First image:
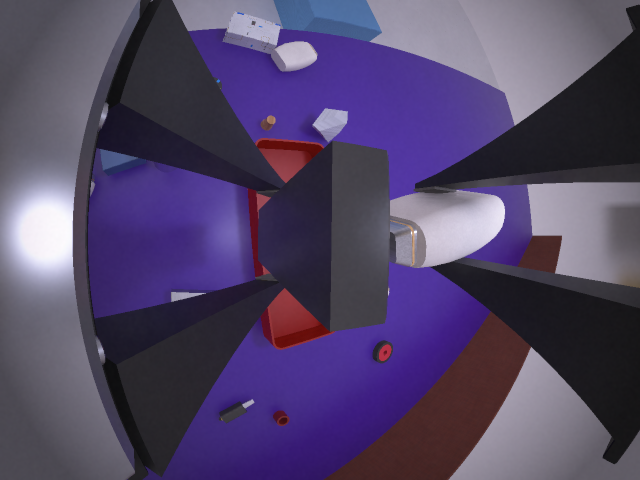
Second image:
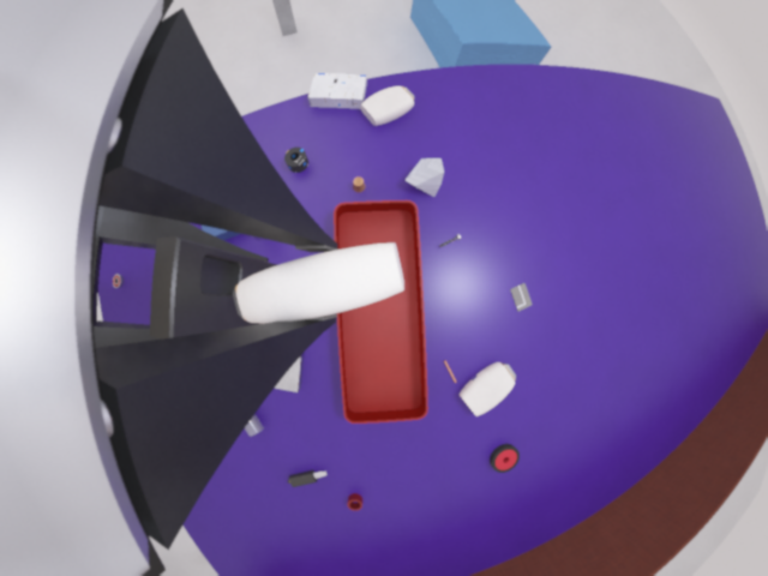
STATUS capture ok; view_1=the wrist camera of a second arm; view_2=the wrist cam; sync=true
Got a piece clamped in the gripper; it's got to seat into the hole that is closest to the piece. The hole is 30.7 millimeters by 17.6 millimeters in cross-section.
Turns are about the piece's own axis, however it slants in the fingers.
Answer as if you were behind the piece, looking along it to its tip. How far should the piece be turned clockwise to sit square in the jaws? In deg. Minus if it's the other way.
9
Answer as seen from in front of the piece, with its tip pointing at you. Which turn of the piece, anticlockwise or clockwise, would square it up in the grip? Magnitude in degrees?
9° anticlockwise
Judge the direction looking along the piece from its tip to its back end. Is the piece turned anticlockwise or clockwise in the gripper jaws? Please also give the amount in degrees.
9° clockwise
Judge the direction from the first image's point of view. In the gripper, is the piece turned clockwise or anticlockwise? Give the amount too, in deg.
9° clockwise
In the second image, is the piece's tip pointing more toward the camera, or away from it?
Away
